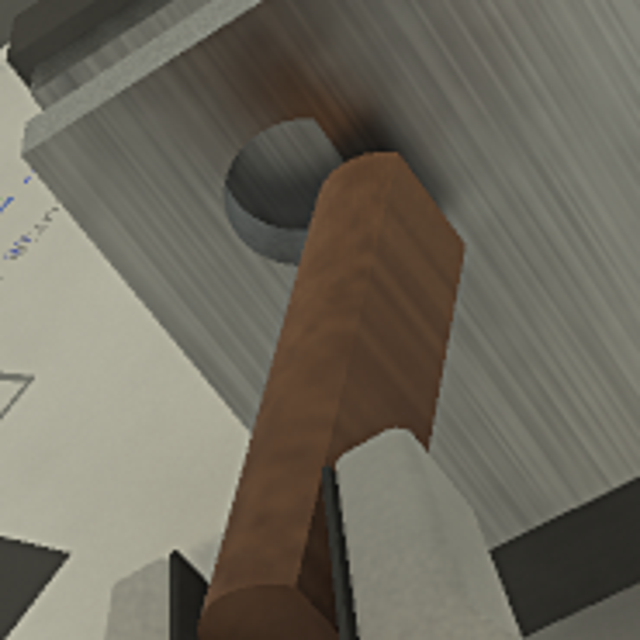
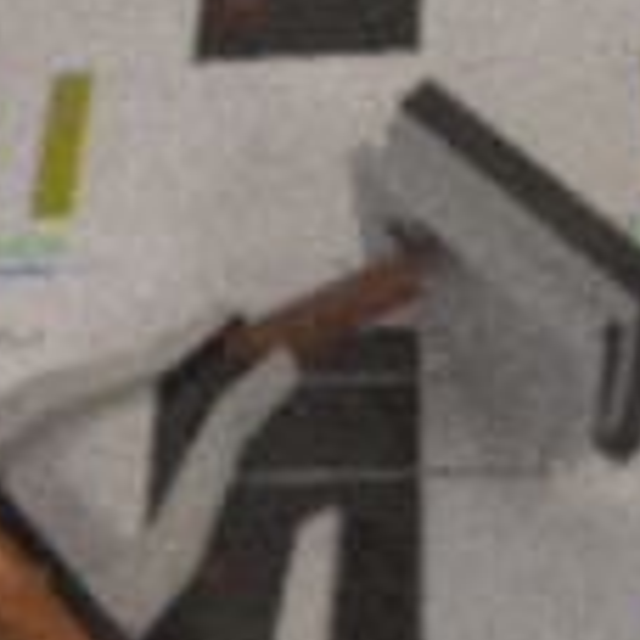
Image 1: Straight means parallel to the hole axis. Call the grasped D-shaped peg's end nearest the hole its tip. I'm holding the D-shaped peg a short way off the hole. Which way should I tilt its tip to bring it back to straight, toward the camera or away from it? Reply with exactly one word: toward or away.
away
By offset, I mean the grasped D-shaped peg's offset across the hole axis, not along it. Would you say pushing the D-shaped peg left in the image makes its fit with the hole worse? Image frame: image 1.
No
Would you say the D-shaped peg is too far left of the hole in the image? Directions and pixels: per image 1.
No
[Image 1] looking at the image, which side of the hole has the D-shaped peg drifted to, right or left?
right
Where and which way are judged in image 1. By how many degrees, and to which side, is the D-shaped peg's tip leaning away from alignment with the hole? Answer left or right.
15 degrees, right
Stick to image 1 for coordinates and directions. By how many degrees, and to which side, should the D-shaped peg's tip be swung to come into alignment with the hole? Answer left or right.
15 degrees, left
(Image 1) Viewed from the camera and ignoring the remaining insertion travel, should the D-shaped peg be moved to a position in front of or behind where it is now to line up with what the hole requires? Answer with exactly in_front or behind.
in_front
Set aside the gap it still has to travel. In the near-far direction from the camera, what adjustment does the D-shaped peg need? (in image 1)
Move it nearer the camera.
